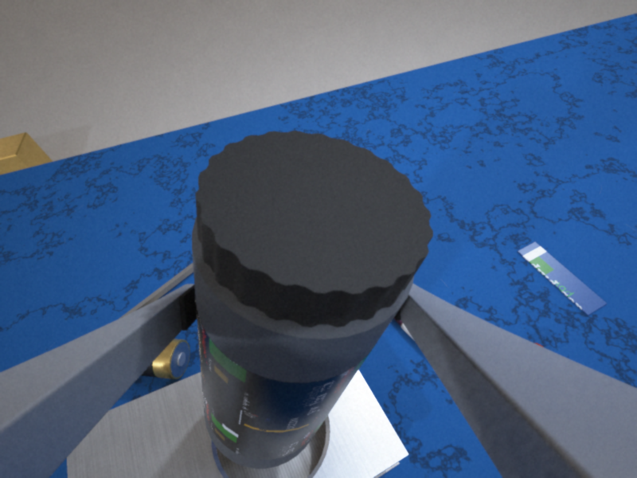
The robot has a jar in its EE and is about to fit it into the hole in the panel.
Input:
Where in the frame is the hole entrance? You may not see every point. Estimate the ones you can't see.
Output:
(271, 427)
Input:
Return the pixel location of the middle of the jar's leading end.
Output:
(264, 403)
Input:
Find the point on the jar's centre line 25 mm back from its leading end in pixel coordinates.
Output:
(269, 383)
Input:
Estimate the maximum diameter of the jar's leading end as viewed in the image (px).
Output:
112 px
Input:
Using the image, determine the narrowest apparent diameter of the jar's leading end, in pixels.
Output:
106 px
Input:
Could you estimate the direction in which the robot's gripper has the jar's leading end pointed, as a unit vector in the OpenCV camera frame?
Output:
[-0.20, 0.68, 0.71]
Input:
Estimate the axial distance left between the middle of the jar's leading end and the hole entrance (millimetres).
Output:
28 mm
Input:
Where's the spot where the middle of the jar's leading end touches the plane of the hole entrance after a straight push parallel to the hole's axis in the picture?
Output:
(265, 421)
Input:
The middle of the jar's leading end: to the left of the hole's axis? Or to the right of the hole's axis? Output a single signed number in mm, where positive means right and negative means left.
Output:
-3
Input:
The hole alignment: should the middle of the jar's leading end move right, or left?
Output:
Right
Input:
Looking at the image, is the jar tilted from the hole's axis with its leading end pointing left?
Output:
Yes
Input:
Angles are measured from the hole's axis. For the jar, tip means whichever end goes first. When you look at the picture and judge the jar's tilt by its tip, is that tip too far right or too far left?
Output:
The tip is too far left.
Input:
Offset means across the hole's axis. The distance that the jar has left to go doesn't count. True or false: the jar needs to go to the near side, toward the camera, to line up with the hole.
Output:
True
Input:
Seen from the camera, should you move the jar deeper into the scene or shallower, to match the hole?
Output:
Shallower
